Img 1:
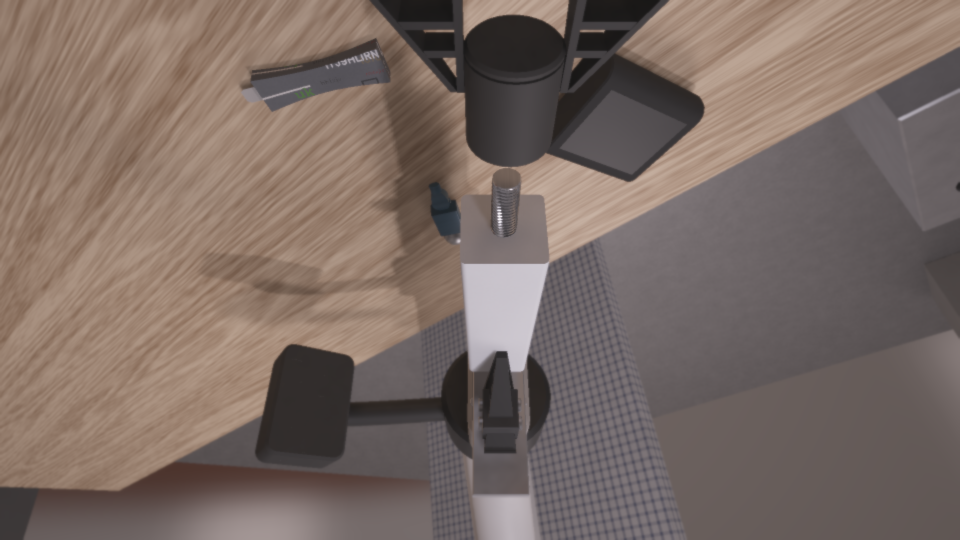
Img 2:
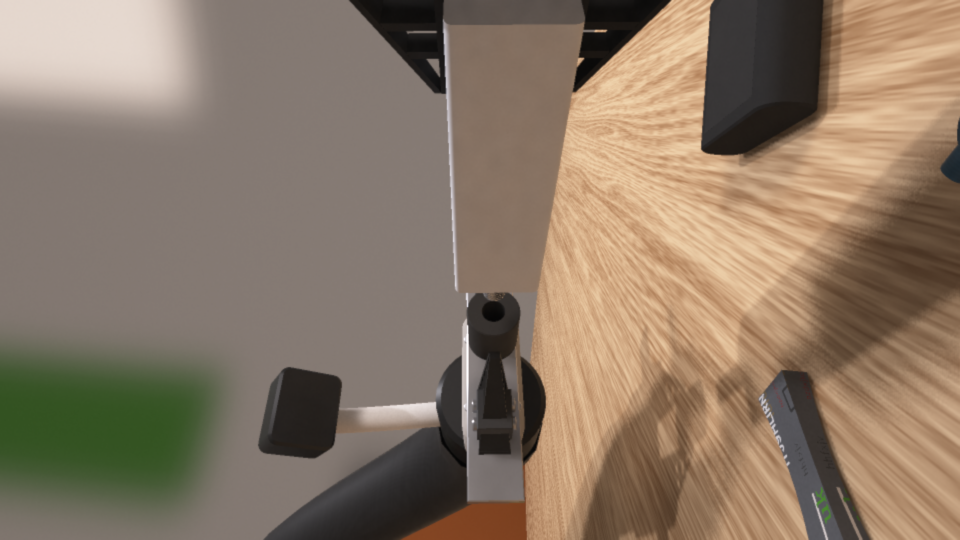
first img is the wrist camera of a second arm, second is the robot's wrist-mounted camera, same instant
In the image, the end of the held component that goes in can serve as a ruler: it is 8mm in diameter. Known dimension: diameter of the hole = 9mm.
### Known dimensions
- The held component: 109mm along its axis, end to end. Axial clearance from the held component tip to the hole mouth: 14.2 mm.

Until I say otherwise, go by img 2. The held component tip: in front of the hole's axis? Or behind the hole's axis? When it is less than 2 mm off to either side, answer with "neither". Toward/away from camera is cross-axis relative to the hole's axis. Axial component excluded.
neither
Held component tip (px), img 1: (506, 178)
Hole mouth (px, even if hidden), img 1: (508, 137)
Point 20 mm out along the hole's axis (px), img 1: (504, 192)
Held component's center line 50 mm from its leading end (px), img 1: (500, 276)
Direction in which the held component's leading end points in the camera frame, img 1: [0.00, -0.53, -0.85]
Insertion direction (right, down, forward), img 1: [0.00, -0.54, -0.84]
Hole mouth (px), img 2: (493, 311)
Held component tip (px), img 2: (493, 292)
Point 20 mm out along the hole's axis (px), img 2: (494, 284)
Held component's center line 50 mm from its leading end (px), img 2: (499, 200)
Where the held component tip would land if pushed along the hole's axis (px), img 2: (493, 310)
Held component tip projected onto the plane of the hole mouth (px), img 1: (509, 137)
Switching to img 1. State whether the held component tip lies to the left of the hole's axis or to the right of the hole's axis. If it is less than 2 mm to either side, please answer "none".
none
